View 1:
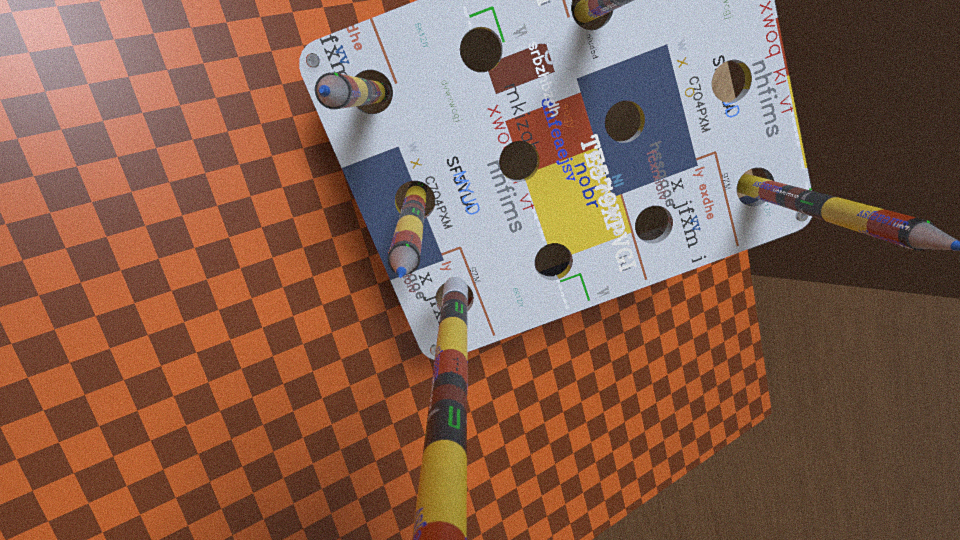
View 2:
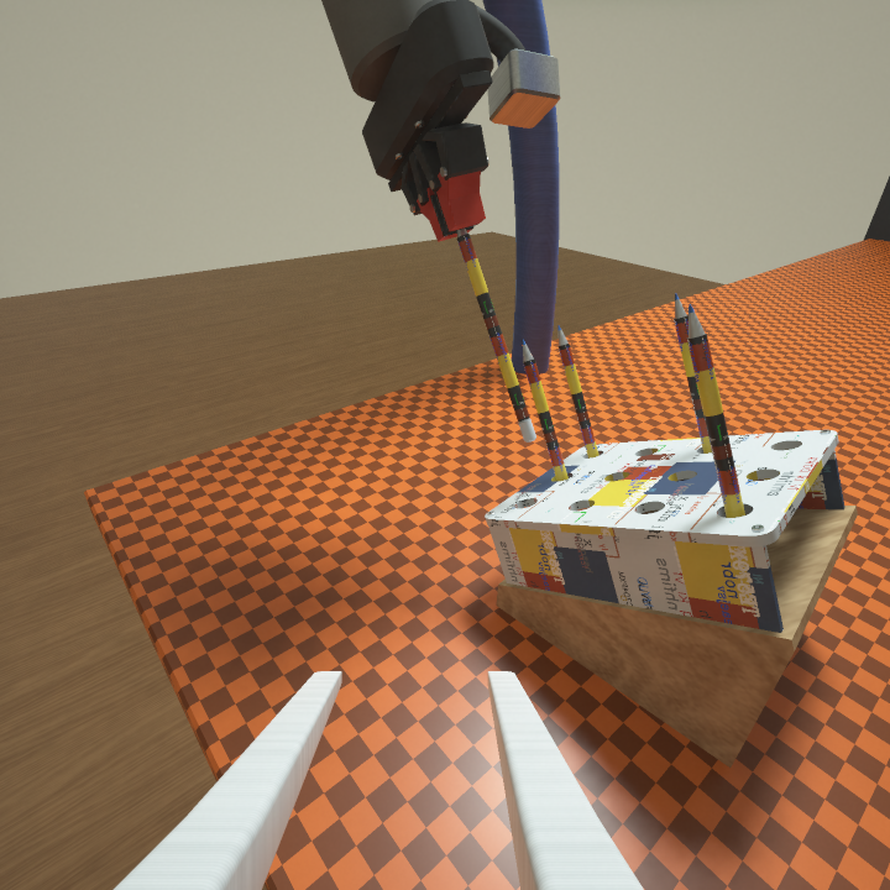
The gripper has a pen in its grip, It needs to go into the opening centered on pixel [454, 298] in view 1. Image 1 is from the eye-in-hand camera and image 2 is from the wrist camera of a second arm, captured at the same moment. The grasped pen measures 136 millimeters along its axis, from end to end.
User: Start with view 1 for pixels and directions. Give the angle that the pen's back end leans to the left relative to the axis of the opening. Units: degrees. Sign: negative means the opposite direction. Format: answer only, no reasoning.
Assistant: 3
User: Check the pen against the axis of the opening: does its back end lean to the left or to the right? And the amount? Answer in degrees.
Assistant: 3° left
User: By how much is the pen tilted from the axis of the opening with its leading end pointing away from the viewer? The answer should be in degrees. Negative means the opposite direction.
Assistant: 0
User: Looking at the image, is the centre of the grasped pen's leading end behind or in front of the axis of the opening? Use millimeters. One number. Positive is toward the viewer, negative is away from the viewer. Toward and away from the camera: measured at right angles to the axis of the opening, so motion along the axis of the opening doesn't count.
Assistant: 15.4
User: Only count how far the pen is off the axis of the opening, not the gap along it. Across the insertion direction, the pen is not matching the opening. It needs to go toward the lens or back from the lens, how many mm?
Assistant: Back from the lens, 15.4 mm.
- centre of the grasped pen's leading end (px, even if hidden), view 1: (455, 287)
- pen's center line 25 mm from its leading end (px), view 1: (453, 317)
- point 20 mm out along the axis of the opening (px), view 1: (456, 317)
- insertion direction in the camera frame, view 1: [-0.07, -0.28, 0.96]
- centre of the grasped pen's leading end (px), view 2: (531, 440)
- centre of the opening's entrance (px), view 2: (525, 503)
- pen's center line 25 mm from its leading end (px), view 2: (517, 401)
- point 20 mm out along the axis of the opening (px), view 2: (516, 472)
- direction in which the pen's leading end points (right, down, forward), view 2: [0.33, 0.93, 0.16]
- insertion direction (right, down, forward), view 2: [0.30, 0.93, 0.20]
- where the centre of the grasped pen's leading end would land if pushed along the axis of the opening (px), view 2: (546, 493)
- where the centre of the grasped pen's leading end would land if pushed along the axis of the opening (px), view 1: (452, 258)
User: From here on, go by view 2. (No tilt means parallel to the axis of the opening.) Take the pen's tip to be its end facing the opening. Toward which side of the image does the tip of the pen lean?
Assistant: Right
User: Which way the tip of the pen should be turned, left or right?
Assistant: It should be turned to the left.
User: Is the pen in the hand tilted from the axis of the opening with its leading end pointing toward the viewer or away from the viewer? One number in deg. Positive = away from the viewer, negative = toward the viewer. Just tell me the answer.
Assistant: -2
